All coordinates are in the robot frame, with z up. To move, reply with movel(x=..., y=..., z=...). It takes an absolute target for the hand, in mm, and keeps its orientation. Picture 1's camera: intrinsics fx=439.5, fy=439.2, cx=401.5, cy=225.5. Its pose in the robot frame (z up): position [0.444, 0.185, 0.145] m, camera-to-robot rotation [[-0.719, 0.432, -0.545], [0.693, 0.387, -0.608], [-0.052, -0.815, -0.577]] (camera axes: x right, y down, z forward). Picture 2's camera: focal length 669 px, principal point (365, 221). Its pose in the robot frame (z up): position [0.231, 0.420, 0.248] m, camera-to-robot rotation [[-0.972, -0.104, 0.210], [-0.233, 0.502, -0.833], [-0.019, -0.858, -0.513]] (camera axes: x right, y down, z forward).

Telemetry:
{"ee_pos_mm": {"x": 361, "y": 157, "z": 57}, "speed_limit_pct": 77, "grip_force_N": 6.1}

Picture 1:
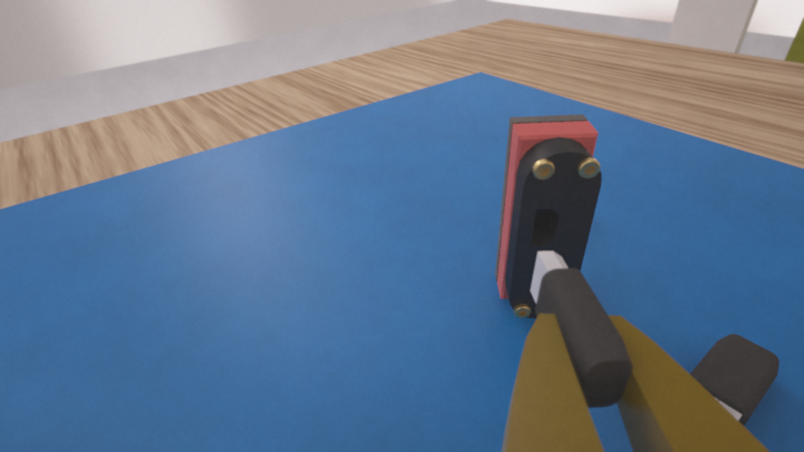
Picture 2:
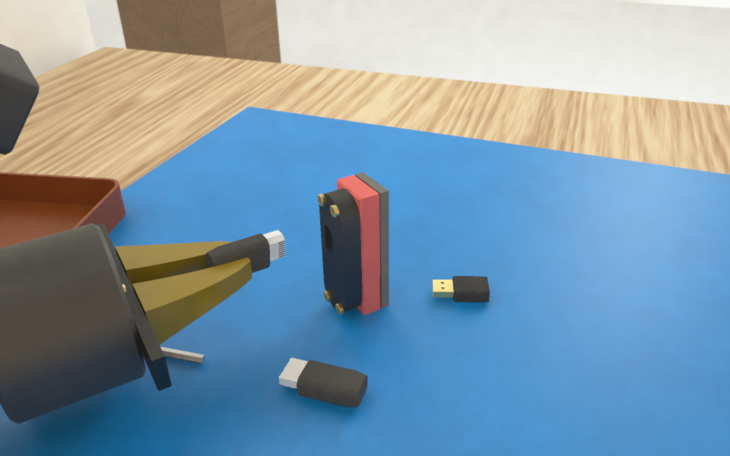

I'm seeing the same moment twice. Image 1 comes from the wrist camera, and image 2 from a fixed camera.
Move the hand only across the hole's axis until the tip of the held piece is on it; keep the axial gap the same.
movel(x=357, y=161, z=55)

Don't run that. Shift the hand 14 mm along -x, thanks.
movel(x=347, y=157, z=57)
